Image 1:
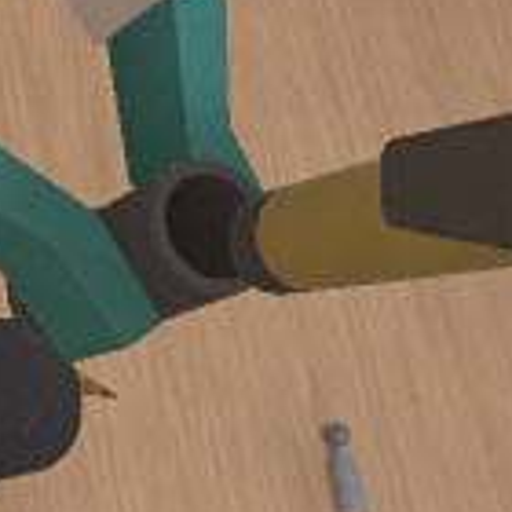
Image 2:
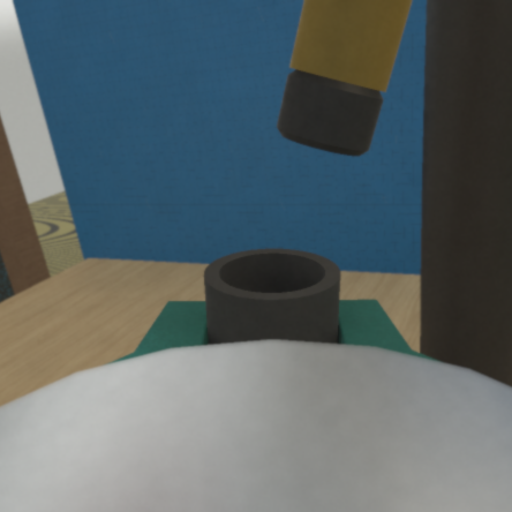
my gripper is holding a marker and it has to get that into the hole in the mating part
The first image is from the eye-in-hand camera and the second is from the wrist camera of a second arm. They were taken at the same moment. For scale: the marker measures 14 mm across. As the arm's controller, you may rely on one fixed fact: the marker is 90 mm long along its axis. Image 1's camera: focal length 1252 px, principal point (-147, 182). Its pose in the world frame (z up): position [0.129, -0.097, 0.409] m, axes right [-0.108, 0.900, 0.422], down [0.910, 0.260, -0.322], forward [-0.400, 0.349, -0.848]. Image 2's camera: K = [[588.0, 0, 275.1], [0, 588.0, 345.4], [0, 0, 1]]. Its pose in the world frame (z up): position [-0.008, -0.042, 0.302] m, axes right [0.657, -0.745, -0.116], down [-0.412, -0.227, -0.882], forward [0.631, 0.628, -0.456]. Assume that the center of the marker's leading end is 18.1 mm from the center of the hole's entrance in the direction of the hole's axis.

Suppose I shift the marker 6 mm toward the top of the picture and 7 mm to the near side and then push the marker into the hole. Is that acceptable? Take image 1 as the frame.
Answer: No. That move goes the wrong way. Swing the marker's back end 5° toward the top of the picture and 13° to the far side, pivoting on its leading end. Shift the marker 6 mm toward the top of the picture and 7 mm to the far side. Then slide it straight in.
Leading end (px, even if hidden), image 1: (274, 243)
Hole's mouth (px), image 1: (213, 226)
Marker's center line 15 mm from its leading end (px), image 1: (333, 231)
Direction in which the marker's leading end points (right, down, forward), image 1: [-0.16, 0.15, 0.98]
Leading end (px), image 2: (321, 144)
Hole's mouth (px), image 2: (272, 271)
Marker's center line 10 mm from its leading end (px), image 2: (339, 72)
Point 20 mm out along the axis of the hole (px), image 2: (271, 137)
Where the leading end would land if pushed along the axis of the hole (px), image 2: (317, 261)
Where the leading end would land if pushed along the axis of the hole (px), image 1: (196, 275)
